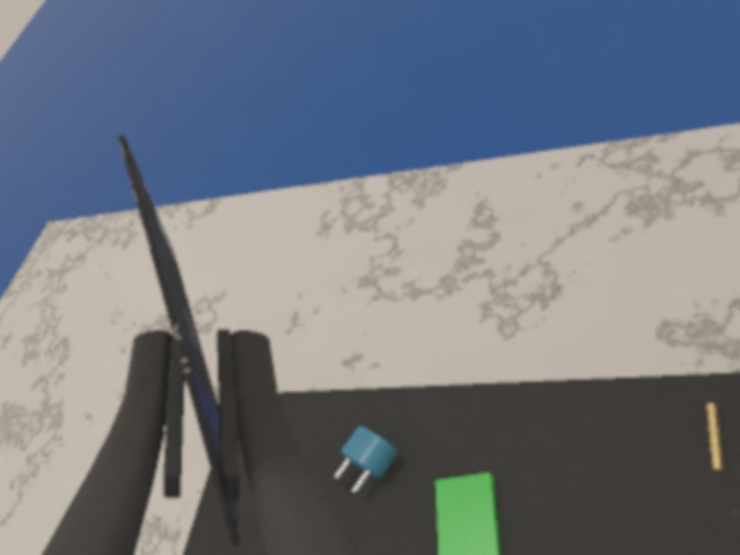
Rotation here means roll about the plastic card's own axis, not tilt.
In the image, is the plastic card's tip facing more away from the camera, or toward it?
Away
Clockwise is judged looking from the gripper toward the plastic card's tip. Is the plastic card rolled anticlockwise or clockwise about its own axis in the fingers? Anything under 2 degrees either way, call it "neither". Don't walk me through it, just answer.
Anticlockwise
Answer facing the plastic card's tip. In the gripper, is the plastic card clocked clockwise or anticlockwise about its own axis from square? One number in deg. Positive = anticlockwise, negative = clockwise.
-16
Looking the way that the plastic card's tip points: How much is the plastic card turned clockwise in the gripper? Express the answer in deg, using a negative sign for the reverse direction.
-16
